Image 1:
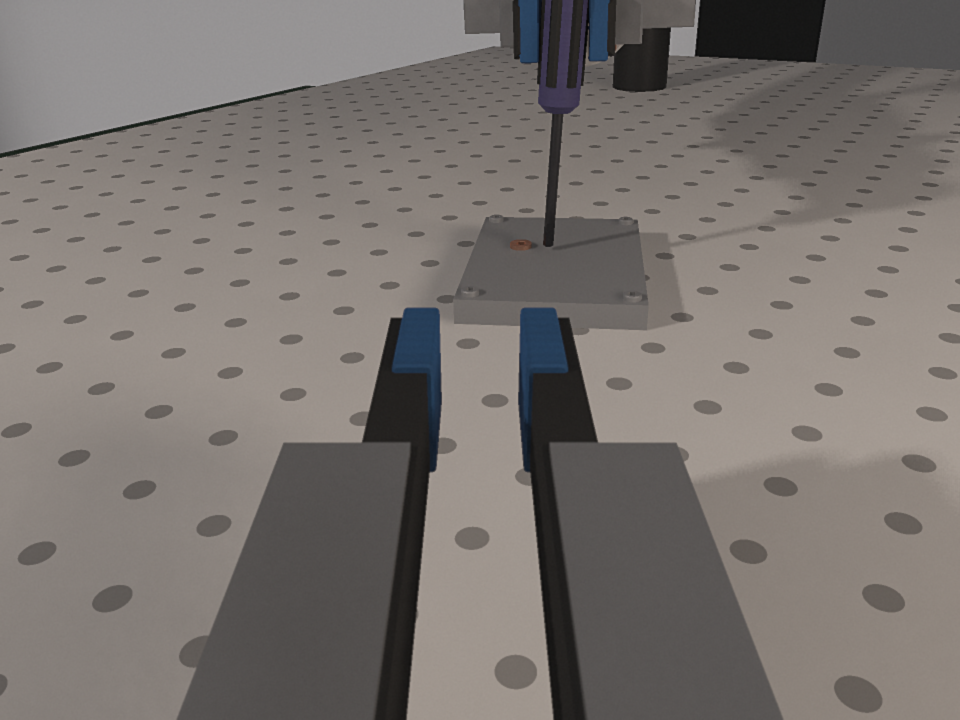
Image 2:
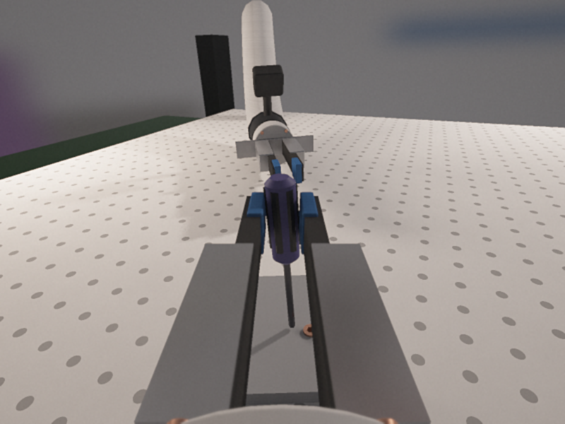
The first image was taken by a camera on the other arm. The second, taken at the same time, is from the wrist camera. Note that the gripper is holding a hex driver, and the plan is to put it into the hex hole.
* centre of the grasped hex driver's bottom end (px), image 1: (548, 245)
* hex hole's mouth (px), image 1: (520, 242)
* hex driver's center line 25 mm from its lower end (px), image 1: (552, 186)
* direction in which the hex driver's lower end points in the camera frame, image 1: [-0.03, 0.88, 0.47]
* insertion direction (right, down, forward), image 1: [0.02, 0.88, 0.47]
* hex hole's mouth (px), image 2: (310, 329)
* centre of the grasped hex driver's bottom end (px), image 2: (292, 325)
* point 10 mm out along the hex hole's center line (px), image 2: (310, 318)
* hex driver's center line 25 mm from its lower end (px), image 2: (289, 297)
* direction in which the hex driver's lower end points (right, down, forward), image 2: [0.07, 0.88, 0.47]
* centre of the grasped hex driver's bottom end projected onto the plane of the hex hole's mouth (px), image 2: (292, 326)
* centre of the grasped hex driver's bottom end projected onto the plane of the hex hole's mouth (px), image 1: (548, 246)
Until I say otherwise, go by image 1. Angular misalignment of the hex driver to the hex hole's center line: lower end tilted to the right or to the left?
left
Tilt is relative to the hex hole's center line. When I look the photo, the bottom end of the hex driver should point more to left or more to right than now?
right
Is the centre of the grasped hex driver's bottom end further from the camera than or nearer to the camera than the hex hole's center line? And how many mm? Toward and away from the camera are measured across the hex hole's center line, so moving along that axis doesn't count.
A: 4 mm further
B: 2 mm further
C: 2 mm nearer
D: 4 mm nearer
D
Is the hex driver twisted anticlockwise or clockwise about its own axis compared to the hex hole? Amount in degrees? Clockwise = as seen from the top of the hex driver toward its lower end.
Hard to tell from this view: probably between 22.0 degrees clockwise and 21.0 degrees anticlockwise. A closer look or another angle would help.
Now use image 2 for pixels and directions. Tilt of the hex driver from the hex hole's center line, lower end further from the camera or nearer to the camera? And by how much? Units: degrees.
0.5 degrees further
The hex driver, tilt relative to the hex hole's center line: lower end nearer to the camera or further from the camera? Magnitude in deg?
0.5 degrees further
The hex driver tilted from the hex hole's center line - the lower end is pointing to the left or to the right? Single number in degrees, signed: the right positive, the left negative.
3.1
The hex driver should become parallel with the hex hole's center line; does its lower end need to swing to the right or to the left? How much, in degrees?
3.1 degrees left
